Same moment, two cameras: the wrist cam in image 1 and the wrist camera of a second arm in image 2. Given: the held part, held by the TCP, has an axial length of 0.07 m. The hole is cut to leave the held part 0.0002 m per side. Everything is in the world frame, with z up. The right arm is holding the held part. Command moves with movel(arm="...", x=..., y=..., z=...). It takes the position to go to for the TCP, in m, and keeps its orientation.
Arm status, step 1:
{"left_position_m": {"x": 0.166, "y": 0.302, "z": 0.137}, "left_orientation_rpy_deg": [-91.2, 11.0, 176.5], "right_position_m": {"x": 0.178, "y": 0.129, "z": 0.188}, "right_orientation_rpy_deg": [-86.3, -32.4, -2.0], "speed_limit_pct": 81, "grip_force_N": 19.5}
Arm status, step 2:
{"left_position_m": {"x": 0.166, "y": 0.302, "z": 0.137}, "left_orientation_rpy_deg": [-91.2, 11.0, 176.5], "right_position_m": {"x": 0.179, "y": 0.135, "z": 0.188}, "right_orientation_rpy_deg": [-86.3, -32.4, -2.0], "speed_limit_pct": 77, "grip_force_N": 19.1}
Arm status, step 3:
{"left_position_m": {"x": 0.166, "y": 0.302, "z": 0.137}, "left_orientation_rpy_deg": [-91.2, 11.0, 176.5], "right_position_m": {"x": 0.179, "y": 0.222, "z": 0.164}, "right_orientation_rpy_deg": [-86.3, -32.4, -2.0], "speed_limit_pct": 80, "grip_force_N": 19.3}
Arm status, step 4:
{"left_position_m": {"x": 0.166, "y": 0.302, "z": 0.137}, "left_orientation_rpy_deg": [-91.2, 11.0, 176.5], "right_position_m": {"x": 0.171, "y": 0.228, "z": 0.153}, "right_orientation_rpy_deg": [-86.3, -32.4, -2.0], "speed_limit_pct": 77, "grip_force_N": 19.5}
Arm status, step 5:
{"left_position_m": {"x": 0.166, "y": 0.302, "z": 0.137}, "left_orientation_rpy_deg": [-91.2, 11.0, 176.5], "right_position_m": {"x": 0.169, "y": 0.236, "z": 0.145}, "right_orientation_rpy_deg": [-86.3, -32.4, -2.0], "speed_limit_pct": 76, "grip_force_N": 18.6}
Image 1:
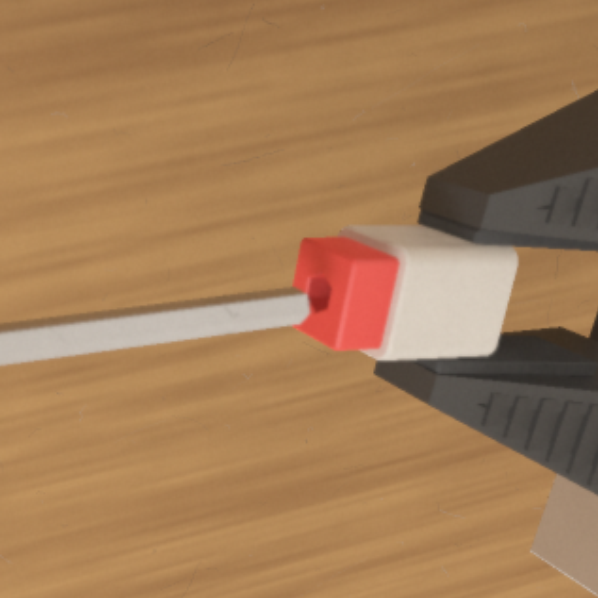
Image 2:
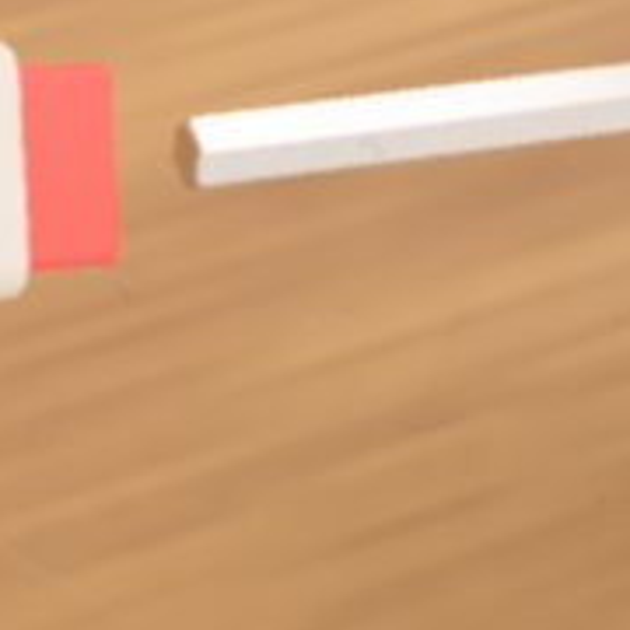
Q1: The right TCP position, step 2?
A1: {"x": 0.179, "y": 0.135, "z": 0.188}
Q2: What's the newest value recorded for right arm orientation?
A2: [-86.3, -32.4, -2.0]
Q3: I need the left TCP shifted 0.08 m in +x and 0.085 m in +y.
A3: movel(arm="left", x=0.246, y=0.387, z=0.137)
